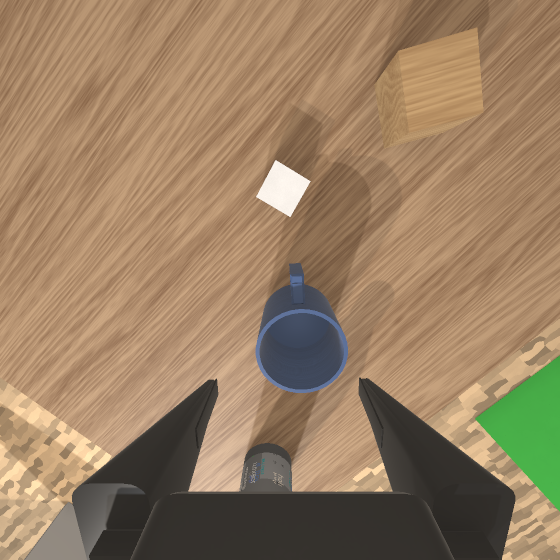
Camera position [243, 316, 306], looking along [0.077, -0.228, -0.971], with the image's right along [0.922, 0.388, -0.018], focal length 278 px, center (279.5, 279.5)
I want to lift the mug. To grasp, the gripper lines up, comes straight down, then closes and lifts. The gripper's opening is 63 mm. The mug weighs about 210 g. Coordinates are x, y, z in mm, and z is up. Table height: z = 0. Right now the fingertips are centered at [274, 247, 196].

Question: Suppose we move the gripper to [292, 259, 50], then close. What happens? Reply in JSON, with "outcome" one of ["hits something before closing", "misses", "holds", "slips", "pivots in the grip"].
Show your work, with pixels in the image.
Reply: Open fingertips: [276, 290] and [342, 289]
Their height above the table: 50 mm
Way in: clear.
The fingers overlap it by 21 mm from their tips.
Width at the pads: 11 mm
Once gripped, the pads press on it head-on.
Weight: about 210 g
Center of mass: [298, 324], 42 mm horizontally from the middle of where it's gripped
The pads can hold that.
Answer: {"outcome": "holds"}

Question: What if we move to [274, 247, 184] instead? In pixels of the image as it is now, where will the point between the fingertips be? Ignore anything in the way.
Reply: [287, 371]

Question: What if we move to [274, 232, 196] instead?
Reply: [275, 411]
